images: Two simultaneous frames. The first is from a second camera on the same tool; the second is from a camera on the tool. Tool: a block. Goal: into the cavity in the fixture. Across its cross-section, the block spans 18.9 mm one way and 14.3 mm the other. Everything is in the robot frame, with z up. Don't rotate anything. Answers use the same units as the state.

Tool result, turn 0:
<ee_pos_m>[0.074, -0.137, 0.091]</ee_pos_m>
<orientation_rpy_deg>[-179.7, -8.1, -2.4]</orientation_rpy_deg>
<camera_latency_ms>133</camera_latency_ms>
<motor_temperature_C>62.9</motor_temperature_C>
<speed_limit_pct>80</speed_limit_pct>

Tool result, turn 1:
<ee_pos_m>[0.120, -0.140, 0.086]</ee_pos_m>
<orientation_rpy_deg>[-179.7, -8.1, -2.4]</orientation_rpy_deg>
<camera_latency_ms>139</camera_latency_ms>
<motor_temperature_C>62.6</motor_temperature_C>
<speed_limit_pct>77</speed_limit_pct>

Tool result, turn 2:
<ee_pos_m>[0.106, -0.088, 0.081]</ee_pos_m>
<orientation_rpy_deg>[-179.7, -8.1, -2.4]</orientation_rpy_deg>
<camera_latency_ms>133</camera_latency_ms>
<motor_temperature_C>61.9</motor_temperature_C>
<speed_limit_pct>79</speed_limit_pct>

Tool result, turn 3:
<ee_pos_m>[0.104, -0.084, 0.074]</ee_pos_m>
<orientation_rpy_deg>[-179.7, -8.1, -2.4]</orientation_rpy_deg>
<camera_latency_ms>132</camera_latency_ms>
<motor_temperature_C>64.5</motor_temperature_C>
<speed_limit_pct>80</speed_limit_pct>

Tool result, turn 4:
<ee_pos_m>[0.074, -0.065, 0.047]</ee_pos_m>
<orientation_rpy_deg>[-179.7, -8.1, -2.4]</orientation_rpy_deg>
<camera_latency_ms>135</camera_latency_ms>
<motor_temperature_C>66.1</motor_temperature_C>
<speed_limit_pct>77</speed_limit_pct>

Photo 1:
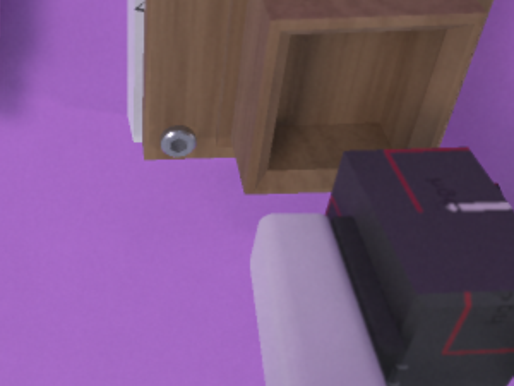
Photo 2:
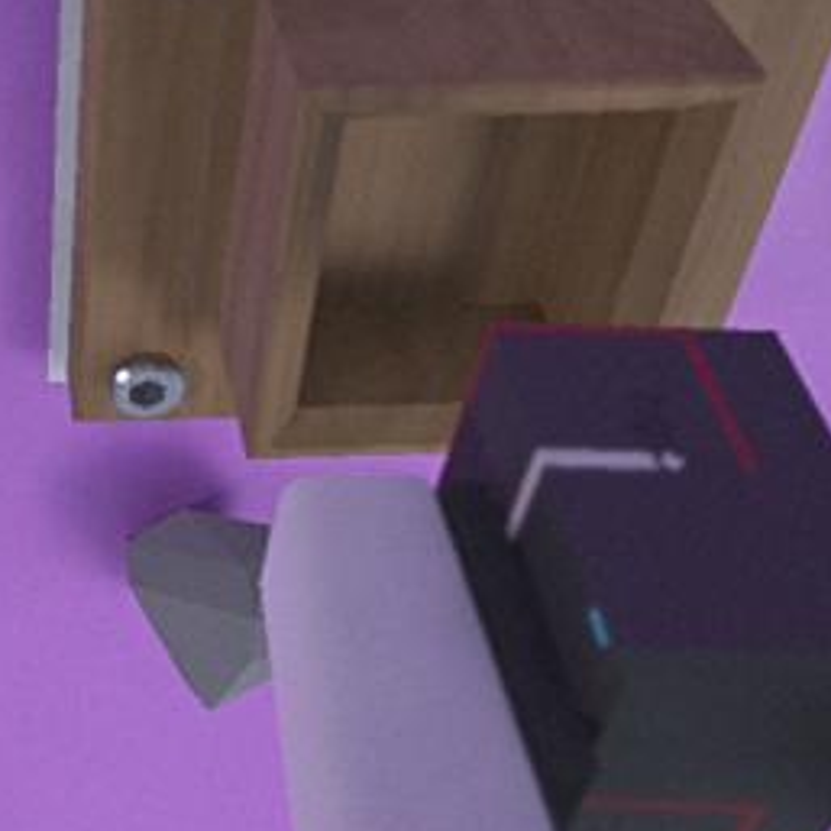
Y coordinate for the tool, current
-0.065 m
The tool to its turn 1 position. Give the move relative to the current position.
[0.046, -0.075, 0.039]
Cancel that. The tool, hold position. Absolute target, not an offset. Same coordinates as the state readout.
[0.074, -0.065, 0.047]
